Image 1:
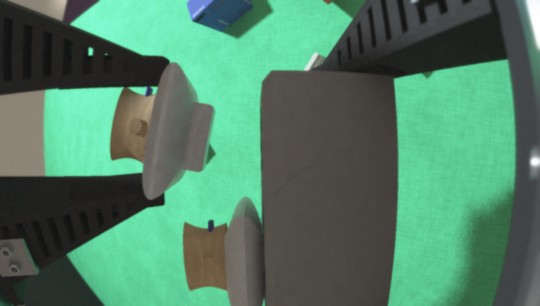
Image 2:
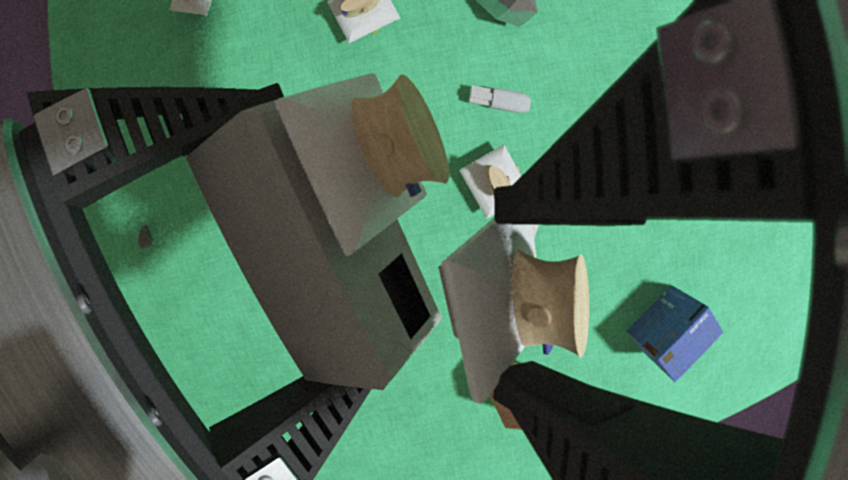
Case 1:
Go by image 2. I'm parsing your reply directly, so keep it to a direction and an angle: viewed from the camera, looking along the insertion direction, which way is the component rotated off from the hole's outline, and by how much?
clockwise 2°

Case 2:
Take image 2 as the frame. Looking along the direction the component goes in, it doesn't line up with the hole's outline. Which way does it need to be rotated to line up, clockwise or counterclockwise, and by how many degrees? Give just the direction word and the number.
counterclockwise 2

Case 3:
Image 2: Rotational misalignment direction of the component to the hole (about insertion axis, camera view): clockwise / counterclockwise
clockwise

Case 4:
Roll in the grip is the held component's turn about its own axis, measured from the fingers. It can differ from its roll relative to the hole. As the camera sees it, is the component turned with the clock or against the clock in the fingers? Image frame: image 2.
against

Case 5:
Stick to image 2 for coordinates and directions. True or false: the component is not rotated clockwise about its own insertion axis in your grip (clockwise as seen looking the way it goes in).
True

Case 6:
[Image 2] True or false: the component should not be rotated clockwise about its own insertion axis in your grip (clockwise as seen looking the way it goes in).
False

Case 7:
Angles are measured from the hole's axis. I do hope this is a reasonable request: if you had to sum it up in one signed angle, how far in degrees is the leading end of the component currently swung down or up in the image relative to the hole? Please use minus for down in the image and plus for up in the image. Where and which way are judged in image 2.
+12°

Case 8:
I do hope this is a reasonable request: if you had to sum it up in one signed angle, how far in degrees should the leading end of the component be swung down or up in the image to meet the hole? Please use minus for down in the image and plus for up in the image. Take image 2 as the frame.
-12°

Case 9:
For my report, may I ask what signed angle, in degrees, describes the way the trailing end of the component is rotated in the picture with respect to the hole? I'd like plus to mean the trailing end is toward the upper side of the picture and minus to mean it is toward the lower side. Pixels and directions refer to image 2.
-12°
